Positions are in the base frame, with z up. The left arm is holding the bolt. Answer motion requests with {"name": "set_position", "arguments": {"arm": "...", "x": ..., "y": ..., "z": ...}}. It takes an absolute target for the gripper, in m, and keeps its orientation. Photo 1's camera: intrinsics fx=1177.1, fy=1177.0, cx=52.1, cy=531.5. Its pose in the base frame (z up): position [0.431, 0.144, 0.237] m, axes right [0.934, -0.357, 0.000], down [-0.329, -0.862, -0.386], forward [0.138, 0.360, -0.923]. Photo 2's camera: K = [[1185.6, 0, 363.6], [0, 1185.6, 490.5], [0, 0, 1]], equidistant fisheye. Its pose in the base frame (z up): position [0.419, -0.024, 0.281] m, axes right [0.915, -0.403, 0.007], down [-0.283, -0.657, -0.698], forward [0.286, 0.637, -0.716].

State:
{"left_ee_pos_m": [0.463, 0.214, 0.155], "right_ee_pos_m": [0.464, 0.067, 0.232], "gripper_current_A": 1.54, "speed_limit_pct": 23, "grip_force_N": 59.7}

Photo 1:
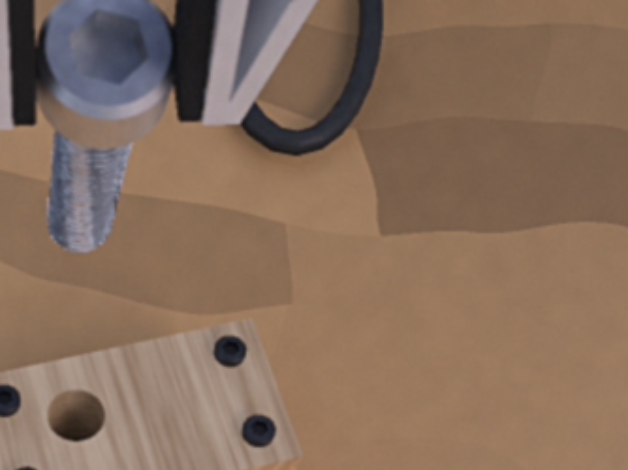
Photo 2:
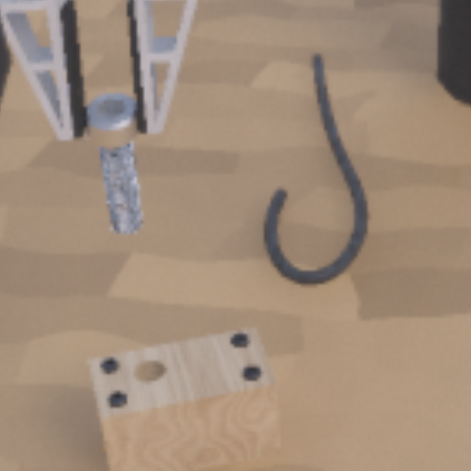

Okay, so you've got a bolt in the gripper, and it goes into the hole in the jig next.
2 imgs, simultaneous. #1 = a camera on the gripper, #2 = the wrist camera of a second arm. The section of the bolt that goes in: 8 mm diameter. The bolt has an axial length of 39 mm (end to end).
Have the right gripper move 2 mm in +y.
{"name": "set_position", "arguments": {"arm": "right", "x": 0.464, "y": 0.069, "z": 0.232}}

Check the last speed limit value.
23%
